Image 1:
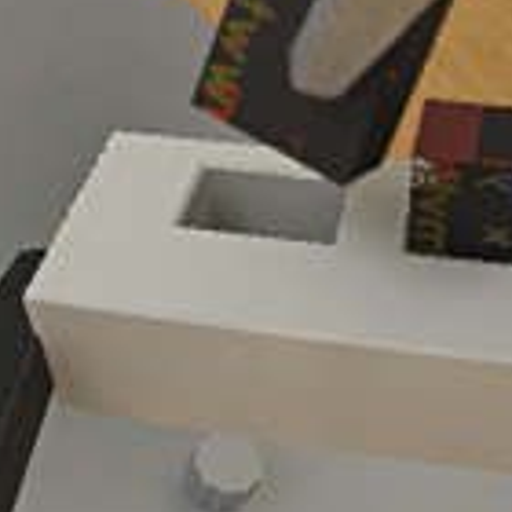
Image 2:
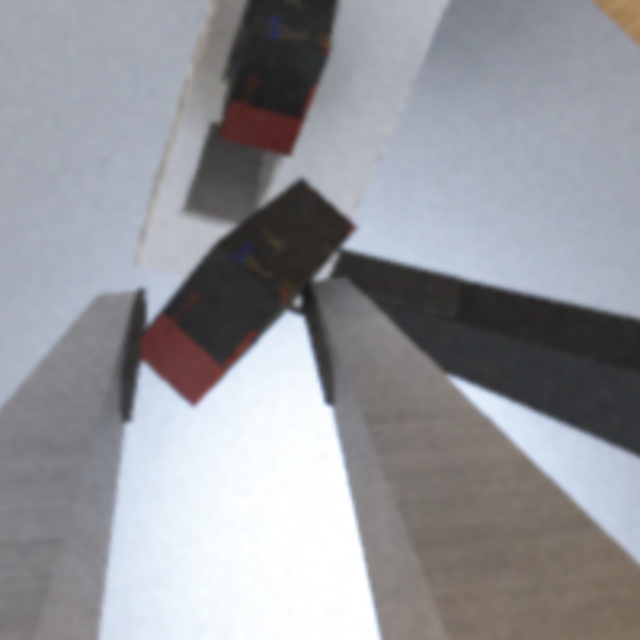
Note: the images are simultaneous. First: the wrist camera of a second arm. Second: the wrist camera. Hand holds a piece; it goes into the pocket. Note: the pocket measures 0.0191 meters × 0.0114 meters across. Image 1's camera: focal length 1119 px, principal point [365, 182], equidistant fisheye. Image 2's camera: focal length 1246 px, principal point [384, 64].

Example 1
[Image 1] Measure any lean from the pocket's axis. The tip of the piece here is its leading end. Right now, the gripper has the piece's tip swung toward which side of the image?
Left

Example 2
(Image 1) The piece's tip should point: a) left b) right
b

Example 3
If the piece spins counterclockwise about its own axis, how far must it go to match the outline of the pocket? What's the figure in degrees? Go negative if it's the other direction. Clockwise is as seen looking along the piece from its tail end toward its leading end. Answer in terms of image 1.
17

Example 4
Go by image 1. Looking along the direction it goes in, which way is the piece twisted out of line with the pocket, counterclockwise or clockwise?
It's twisted 17° clockwise out of line.

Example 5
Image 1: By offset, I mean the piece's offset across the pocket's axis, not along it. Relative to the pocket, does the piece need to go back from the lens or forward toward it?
Back from the lens, 11 mm.

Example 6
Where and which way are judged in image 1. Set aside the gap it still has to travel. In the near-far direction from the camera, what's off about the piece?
It's too near the camera.

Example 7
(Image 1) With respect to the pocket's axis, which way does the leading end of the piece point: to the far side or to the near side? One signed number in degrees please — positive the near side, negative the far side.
16
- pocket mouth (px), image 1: [265, 200]
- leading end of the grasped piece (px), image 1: [287, 135]
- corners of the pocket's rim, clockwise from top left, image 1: [204, 162], [352, 178], [333, 241], [177, 223]
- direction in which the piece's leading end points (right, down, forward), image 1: [-0.37, 0.86, 0.35]
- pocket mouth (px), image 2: [231, 179]
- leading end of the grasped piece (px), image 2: [291, 247]
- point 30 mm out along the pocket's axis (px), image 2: [205, 324]
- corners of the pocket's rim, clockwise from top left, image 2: [211, 123], [284, 143], [251, 231], [181, 213]
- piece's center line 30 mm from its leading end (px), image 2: [208, 323]
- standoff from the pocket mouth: 18 mm
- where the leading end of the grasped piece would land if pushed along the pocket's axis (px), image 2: [300, 165]
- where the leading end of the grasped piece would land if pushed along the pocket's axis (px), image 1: [297, 259]
